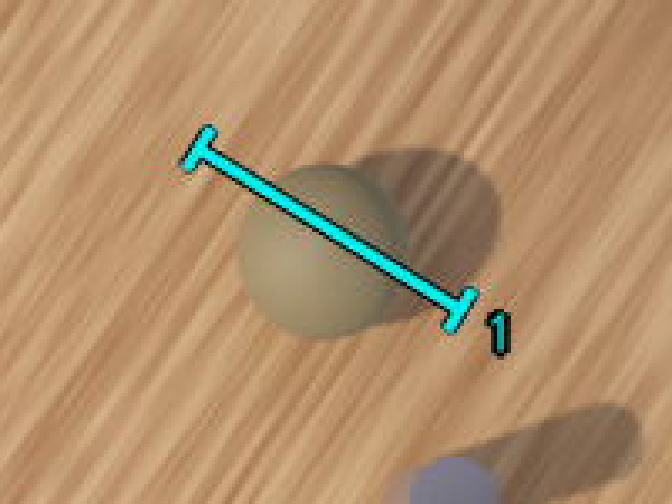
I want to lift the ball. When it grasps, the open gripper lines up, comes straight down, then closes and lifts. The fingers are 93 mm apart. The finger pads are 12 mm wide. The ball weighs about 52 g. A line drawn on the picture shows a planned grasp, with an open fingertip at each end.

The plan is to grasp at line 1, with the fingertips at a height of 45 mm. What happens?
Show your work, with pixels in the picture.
Open fingertips: (198, 148) and (460, 310)
Way in: clear.
The fingers overlap it by 10 mm from their tips.
They meet a corner or a slope.
That's too steep for friction to hold.
Answer: It slips out of the fingers as they lift.
